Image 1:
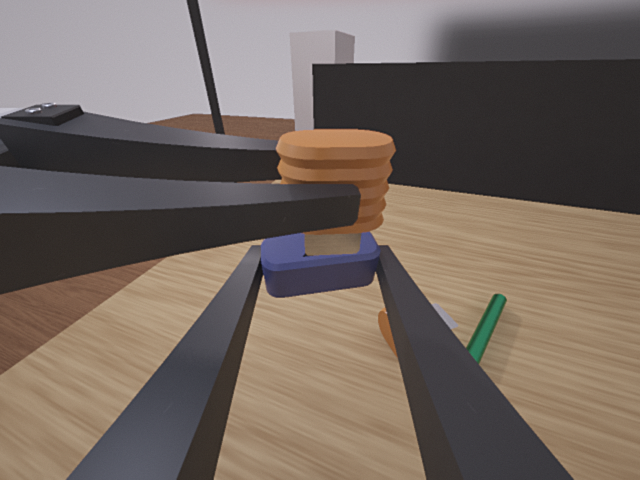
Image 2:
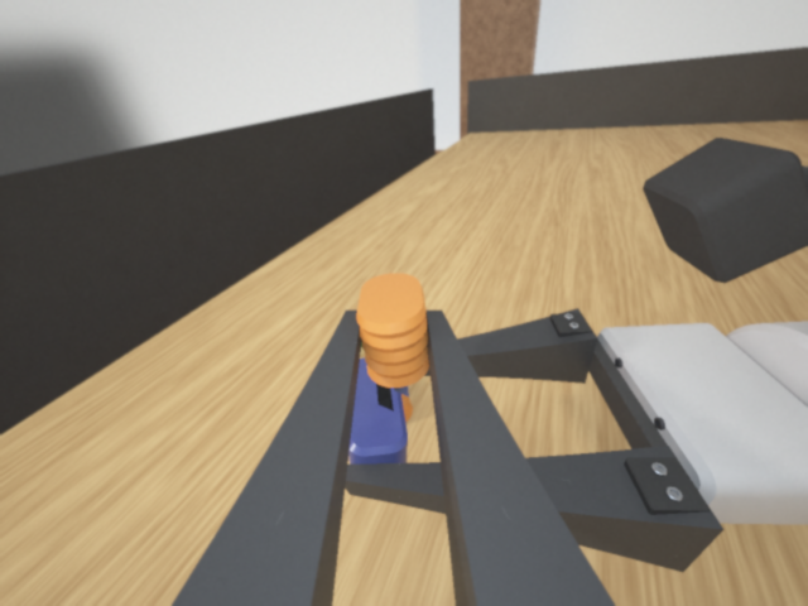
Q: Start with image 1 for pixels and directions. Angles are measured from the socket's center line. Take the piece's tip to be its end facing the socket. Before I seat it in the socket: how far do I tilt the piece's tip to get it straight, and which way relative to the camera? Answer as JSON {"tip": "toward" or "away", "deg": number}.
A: {"tip": "away", "deg": 5.9}

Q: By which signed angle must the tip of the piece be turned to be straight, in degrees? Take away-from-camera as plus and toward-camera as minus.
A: +5.9°

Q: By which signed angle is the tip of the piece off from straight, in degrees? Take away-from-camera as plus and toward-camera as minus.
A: -5.9°

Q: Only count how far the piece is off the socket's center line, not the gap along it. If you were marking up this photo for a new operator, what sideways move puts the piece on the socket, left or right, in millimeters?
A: Left, 3 mm

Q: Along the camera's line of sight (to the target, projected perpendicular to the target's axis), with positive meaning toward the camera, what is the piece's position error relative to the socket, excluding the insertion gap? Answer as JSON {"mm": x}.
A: {"mm": 8}

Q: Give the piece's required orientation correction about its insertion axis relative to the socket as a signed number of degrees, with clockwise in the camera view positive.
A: -6.2°

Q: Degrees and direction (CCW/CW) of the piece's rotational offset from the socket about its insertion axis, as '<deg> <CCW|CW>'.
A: 6.2 CW

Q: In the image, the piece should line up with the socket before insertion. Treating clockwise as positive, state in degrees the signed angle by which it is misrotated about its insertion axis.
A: +6.2°
